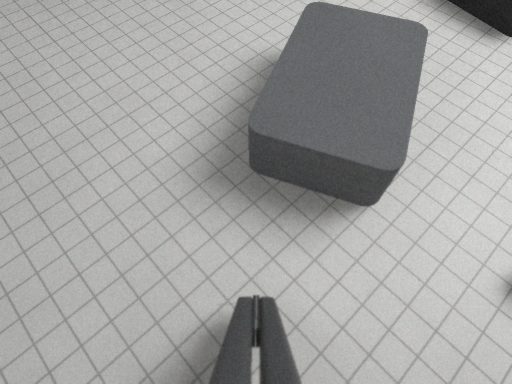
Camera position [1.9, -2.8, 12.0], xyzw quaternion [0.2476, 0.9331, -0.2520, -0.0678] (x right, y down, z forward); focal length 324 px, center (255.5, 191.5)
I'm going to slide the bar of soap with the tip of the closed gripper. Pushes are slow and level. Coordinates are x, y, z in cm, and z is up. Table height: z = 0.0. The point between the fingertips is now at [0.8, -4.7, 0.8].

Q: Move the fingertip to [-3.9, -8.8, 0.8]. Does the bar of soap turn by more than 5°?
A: No.

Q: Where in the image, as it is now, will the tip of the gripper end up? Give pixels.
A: [304, 160]
